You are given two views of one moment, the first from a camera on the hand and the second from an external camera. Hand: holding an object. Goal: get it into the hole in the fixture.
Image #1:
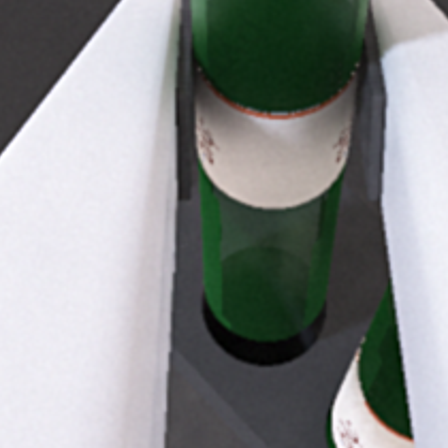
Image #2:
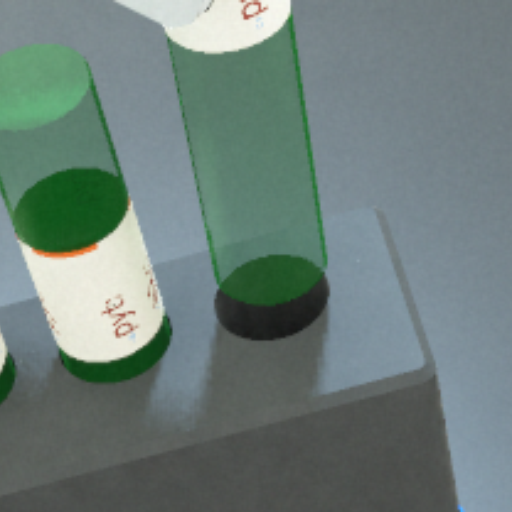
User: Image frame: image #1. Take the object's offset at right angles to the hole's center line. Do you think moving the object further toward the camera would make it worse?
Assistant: No
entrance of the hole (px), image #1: [264, 305]
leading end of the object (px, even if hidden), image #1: [265, 283]
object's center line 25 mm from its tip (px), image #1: [269, 213]
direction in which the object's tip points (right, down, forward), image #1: [0.00, 0.51, 0.86]
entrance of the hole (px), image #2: [271, 297]
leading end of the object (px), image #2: [271, 270]
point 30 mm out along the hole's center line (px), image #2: [236, 154]
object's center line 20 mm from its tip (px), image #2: [253, 168]
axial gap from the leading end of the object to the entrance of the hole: 6.1 mm
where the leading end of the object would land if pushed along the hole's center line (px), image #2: [278, 297]
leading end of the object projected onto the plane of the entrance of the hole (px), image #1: [261, 298]
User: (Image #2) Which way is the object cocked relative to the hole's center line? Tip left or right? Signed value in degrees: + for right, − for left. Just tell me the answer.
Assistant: -3.0
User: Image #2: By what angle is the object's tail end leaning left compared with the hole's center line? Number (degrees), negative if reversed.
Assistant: -3.0
